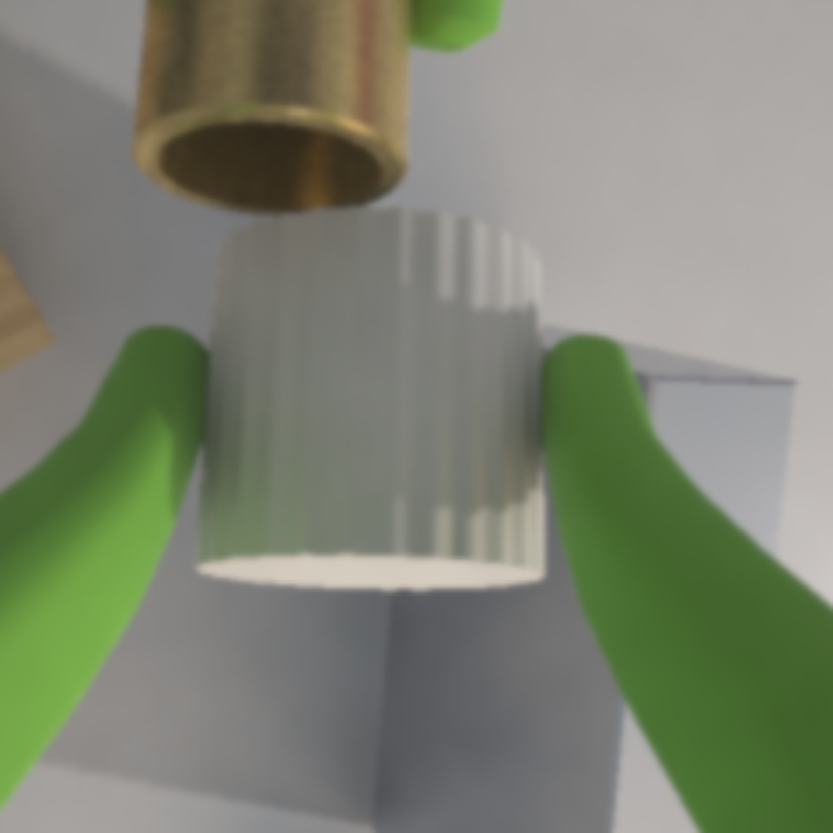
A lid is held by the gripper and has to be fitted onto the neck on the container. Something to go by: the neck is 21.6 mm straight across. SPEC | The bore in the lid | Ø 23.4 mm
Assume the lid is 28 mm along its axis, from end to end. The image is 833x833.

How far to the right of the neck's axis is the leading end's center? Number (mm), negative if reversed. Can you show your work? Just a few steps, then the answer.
Leading end at x=379, y=265, neck at x=270, y=169
Gap along the axis ≈ 1.9 mm
Pushed straight on, it lands at x=379, y=245
Its miss has a component of 111.5 px to the right
Scale that way ≈ 11.78 px/mm
Offset = 111.5 / 11.78 = 9.5 mm
So: 9.5
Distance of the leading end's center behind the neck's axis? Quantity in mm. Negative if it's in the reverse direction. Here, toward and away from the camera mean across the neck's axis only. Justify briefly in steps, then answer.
Leading end at x=379, y=265, neck at x=270, y=169
Gap along the axis ≈ 1.9 mm
Pushed straight on, it lands at x=379, y=245
Its miss has a component of 70.4 px away from the viewer
Scale that way ≈ 4.24 px/mm
Offset = 70.4 / 4.24 = 16.6 mm
So: 16.6
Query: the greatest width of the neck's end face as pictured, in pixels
264 px
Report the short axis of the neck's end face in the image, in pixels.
102 px
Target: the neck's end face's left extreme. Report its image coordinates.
x=138, y=162
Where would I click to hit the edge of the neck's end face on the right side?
x=401, y=175
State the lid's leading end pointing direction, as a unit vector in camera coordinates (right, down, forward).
[0.02, -0.95, 0.30]
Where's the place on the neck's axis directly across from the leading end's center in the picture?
x=269, y=191
